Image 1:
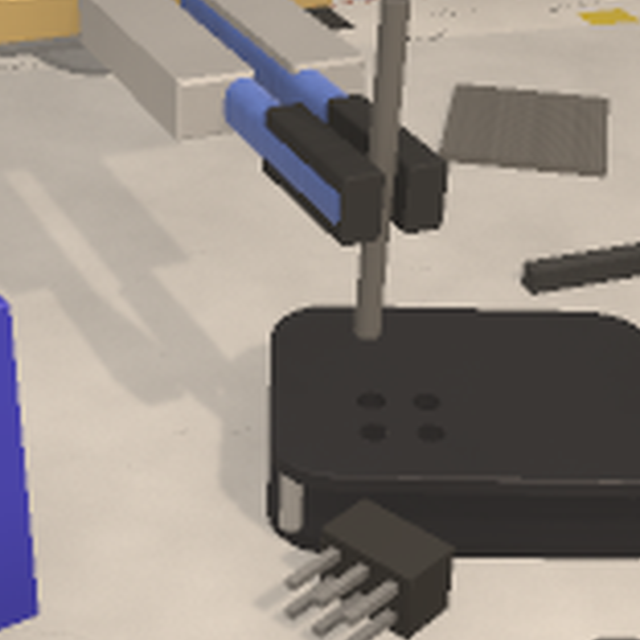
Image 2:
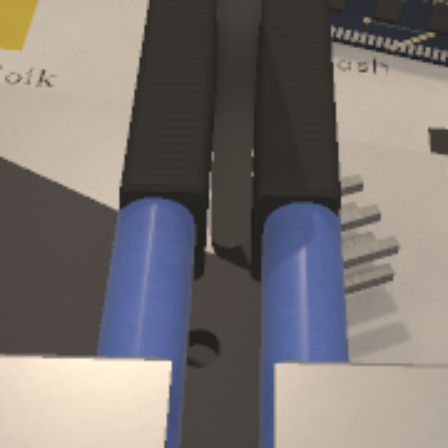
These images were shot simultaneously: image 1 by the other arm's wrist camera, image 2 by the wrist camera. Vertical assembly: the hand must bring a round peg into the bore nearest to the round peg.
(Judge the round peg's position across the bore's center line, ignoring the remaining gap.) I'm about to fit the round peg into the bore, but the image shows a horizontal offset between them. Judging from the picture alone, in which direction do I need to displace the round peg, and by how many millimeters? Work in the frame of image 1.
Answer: Right, 3 mm.

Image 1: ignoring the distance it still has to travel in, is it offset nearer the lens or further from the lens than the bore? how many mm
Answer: nearer the lens, 2 mm
